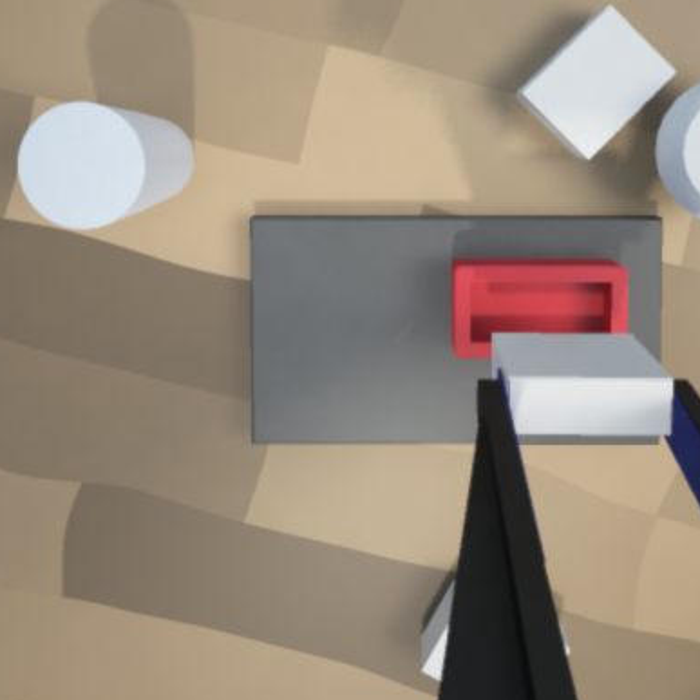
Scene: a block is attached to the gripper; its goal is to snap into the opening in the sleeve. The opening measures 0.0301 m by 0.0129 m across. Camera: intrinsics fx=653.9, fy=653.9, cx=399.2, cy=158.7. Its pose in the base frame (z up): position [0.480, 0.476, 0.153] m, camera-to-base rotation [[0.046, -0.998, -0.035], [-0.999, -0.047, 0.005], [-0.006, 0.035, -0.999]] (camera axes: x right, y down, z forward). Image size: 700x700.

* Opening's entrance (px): (540, 312)
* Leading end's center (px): (560, 356)
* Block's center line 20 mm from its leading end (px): (588, 404)
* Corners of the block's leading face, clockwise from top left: (492, 332), (630, 333), (629, 381), (491, 380)
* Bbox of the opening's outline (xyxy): [470, 282, 612, 342]
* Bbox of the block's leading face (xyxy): [491, 332, 630, 381]
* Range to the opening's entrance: 14.6 cm
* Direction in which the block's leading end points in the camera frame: [0.02, -0.09, 1.00]
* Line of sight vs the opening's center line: 19°
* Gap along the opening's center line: 12 mm
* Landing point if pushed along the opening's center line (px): (547, 337)
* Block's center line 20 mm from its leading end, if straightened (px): (590, 398)
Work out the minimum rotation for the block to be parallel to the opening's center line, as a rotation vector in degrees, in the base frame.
[1, 3, 0]
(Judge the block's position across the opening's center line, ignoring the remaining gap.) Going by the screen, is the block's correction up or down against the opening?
The correction is up on the screen.
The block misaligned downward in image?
Yes
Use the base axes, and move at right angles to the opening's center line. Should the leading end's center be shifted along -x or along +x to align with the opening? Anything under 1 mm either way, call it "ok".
+x
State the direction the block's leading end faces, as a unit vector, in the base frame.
[0.06, -0.01, -1.00]
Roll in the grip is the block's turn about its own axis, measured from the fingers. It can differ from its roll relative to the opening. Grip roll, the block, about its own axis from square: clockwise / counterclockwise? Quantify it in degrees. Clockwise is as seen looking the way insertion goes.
0°
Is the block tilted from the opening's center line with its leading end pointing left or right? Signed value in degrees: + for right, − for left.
1
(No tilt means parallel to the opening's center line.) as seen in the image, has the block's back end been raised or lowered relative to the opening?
it's been lowered.
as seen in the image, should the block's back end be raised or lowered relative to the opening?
it should be raised.
